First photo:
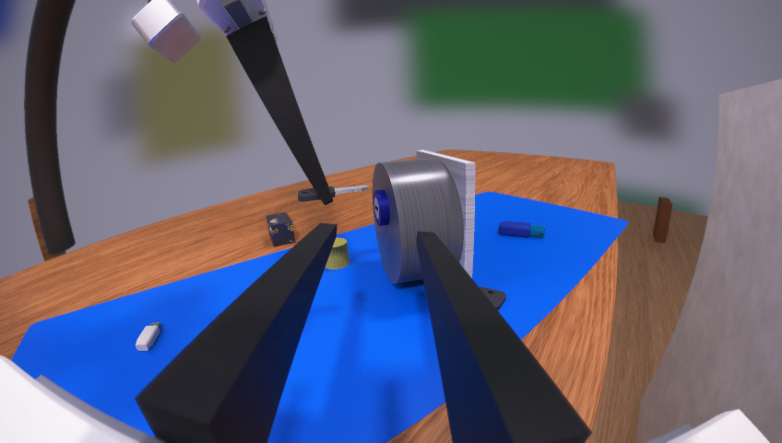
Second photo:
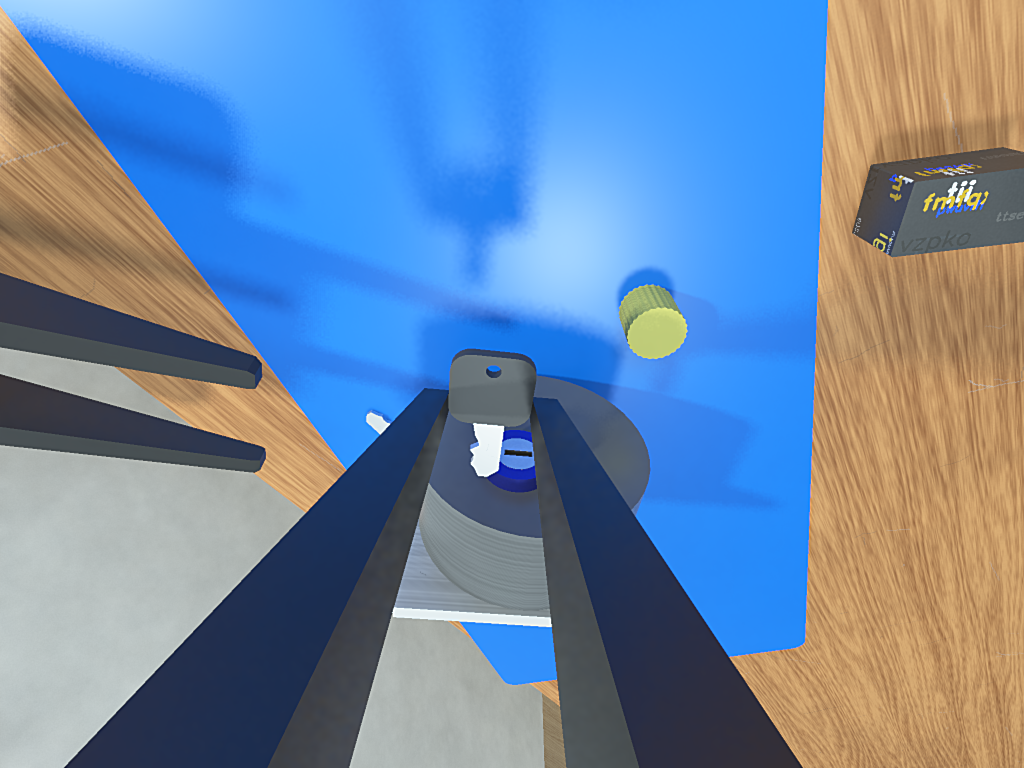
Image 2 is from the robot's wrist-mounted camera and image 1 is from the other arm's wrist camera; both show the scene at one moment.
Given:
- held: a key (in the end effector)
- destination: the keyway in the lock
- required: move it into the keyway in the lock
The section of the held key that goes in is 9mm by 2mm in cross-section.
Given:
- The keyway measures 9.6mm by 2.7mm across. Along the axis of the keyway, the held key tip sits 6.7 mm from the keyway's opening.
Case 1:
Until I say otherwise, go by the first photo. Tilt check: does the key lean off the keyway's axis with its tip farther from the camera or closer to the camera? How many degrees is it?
1° closer
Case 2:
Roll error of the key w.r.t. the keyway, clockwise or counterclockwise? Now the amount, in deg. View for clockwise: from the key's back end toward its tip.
0°
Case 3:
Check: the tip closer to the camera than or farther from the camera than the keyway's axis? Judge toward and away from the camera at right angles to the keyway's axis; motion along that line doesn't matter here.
closer
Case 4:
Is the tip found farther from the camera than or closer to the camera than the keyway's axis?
closer
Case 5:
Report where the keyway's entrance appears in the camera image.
[376, 208]
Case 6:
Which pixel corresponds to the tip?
[368, 187]
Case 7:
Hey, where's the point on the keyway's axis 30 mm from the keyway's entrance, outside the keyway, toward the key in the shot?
[332, 213]
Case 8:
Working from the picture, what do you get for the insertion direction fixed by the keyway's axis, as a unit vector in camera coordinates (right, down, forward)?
[0.97, -0.13, 0.22]
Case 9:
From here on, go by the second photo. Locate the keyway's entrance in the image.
[518, 453]
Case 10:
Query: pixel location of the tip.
[482, 473]
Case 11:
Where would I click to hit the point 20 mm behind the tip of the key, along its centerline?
[488, 423]
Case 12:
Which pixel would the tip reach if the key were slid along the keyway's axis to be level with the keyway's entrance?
[481, 488]
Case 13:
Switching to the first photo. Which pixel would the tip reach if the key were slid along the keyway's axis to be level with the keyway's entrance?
[378, 186]
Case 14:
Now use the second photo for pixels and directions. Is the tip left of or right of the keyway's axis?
left
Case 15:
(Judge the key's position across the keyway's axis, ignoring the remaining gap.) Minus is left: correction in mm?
10.7 mm
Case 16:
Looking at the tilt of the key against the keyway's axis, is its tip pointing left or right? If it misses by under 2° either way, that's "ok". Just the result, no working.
ok
